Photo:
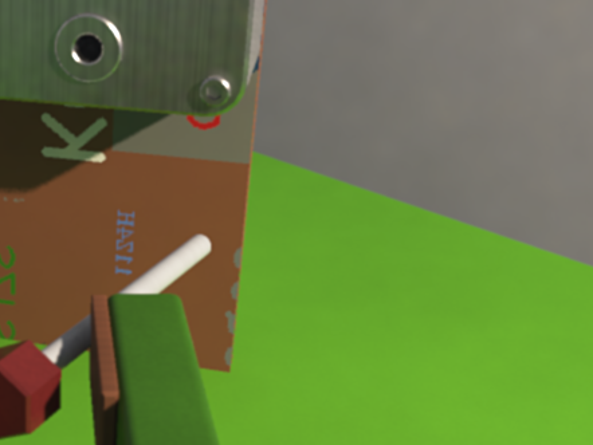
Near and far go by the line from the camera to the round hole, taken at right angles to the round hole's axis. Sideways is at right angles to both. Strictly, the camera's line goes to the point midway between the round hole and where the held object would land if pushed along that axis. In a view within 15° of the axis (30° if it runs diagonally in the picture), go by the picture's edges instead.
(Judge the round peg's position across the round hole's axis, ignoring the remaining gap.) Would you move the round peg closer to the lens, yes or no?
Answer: Yes

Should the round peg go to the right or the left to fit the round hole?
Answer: It should go to the left.

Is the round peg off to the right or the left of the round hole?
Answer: It's off to the right.

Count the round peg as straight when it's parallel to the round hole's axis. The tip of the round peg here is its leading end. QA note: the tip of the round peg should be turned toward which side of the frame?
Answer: Left
